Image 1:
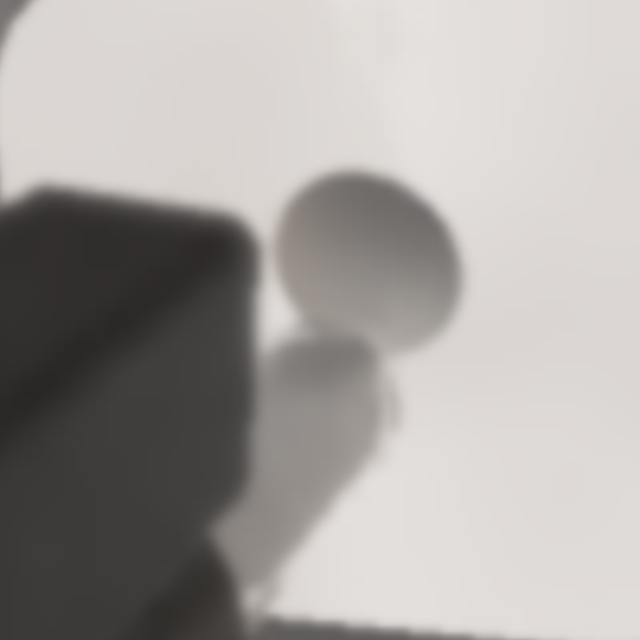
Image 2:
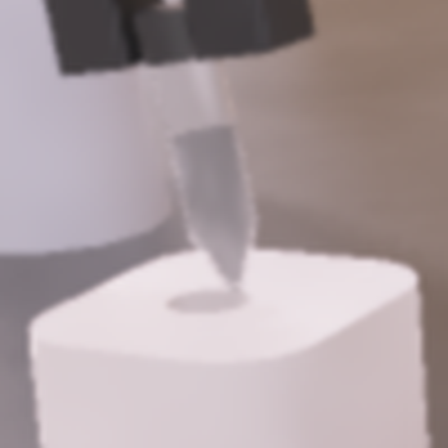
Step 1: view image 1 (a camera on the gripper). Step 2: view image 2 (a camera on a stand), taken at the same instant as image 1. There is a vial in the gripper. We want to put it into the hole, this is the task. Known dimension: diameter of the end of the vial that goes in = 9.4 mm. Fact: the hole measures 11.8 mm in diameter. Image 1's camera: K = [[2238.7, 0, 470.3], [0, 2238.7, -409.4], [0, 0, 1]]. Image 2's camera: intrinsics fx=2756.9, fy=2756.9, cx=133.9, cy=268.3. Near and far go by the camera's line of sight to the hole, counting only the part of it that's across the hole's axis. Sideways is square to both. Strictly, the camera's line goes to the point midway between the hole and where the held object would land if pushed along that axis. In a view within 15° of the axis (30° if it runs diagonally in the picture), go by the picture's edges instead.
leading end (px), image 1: (369, 347)
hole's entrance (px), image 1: (366, 264)
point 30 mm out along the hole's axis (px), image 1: (154, 576)
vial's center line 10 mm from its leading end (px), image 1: (307, 416)
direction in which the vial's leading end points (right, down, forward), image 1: [0.29, -0.04, 0.96]
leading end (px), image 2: (236, 289)
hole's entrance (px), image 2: (209, 301)
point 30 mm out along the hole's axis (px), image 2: (191, 84)
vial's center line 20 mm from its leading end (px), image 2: (205, 144)
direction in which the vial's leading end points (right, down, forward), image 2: [0.21, 0.96, 0.18]
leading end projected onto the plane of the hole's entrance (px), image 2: (237, 303)
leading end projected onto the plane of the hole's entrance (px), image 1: (380, 330)
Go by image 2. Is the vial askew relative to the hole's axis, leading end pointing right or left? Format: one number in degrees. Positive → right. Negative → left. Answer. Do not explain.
7
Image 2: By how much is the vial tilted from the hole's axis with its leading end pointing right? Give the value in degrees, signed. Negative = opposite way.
7
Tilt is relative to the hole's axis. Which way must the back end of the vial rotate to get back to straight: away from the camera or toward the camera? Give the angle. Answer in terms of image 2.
Toward the camera, 5°
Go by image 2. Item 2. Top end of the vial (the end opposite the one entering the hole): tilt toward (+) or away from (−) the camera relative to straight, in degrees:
-5°
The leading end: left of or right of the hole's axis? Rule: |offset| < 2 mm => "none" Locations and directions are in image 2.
right
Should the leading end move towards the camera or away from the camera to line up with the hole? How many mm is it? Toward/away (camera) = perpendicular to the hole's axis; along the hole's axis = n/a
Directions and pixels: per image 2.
2.0 mm away
